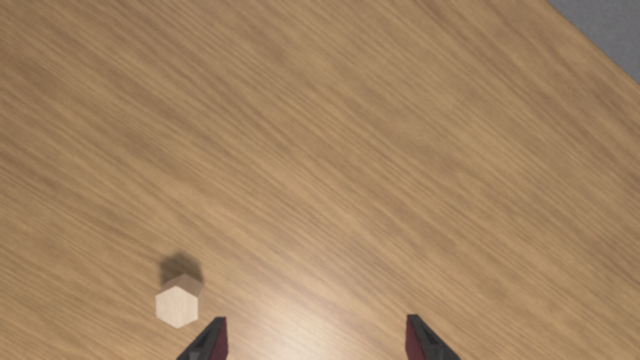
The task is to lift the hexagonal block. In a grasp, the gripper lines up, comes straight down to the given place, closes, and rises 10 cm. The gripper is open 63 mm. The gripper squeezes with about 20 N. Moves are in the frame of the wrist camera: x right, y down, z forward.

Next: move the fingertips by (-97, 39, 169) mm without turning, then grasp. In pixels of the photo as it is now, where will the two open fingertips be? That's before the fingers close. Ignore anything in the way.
(153, 300) and (234, 299)

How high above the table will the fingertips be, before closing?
10 mm

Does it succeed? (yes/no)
yes
